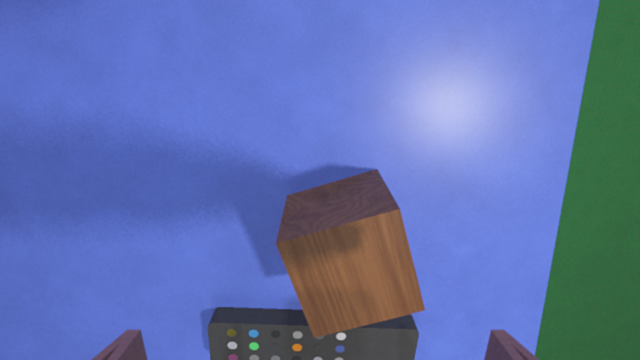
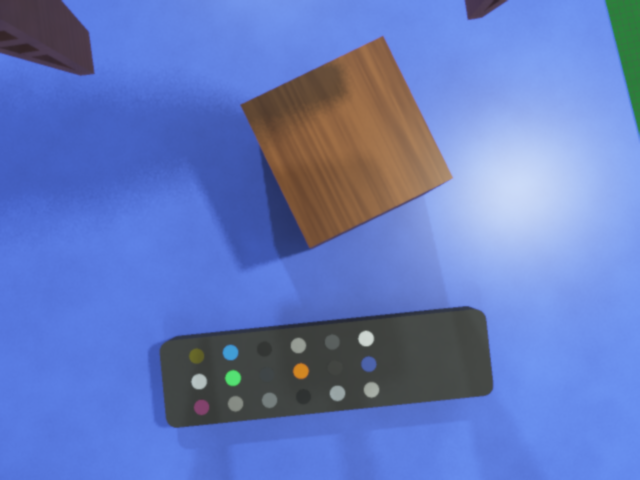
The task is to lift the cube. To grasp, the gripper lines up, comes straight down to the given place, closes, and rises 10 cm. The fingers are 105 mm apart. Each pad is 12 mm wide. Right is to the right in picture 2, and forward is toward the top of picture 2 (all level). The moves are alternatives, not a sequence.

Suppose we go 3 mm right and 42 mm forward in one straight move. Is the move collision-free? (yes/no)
yes

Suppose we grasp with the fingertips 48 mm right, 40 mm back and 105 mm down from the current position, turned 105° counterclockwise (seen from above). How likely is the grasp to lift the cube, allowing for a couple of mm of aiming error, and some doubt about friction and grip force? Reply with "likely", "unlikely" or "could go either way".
unlikely

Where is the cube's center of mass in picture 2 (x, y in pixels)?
(343, 155)

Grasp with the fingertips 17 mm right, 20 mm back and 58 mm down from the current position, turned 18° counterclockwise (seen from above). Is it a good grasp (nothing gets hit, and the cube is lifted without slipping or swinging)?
No

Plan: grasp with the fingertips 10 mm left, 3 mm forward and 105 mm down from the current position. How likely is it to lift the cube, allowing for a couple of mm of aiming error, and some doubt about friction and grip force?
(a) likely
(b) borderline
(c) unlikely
c

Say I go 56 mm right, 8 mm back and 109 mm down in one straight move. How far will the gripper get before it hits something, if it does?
About 74 mm
